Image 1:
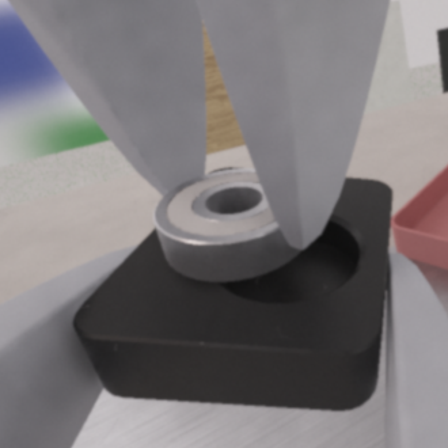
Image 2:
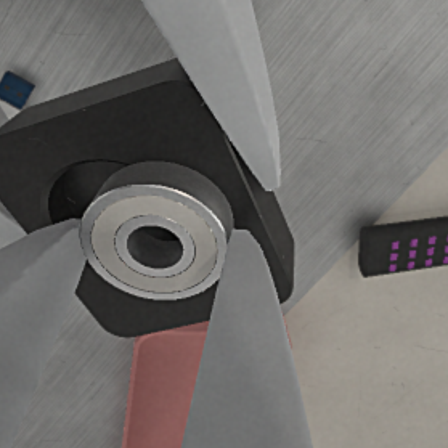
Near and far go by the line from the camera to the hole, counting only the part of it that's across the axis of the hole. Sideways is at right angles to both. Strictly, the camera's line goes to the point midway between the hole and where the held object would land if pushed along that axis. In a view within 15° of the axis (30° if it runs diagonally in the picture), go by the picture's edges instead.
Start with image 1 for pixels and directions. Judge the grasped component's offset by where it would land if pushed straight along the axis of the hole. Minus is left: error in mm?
-10 mm
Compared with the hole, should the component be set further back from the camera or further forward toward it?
Further forward
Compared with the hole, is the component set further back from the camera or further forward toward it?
Further back
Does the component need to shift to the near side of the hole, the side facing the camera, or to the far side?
near
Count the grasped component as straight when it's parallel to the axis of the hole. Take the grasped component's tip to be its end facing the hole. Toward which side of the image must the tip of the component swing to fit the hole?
Left
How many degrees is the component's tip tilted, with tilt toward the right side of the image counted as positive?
1.8°
